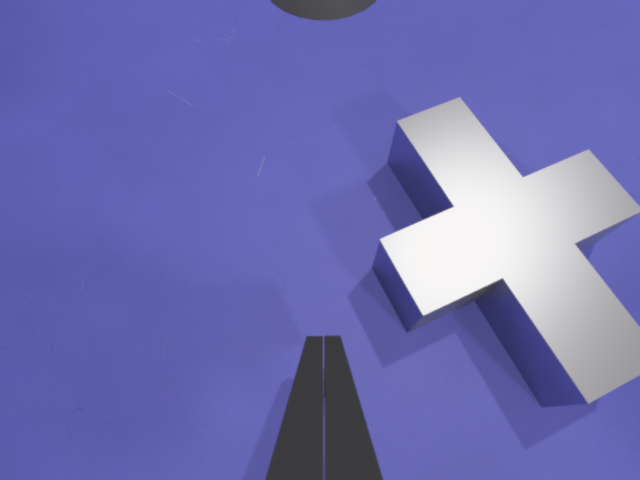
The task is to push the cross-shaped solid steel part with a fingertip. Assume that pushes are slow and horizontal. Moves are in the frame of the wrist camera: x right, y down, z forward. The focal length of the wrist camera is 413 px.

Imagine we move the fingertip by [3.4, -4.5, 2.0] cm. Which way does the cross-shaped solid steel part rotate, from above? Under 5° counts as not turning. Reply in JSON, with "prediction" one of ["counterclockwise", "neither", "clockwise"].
{"prediction": "clockwise"}

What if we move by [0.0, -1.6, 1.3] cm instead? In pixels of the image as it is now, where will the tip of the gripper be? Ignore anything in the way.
[323, 279]
